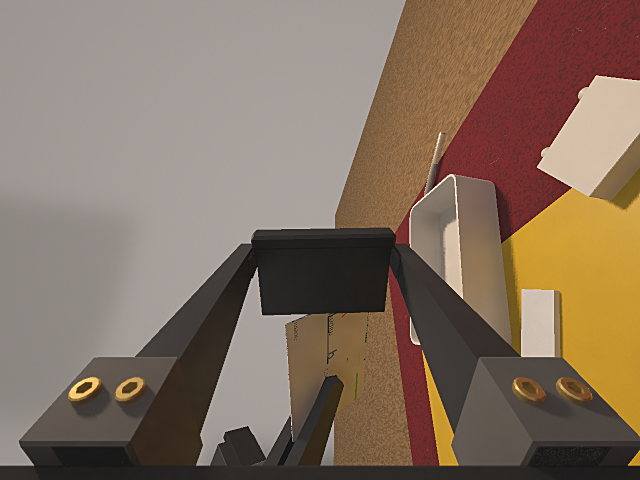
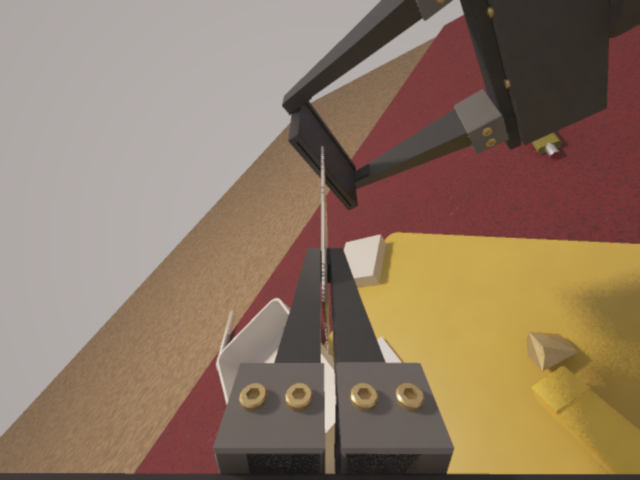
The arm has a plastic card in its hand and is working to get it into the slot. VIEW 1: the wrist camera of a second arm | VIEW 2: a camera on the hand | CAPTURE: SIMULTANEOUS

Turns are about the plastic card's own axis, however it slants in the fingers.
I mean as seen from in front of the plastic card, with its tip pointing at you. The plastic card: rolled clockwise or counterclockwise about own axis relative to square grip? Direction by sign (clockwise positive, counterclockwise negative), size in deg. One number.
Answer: +2.9
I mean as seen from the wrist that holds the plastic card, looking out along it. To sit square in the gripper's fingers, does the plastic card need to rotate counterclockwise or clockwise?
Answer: clockwise
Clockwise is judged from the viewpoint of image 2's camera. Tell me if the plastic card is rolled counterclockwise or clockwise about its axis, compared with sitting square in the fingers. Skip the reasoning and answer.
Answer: counterclockwise
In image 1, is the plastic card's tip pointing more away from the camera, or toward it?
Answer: toward
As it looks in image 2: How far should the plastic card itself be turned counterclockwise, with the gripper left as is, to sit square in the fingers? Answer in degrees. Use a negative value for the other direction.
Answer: -2.9
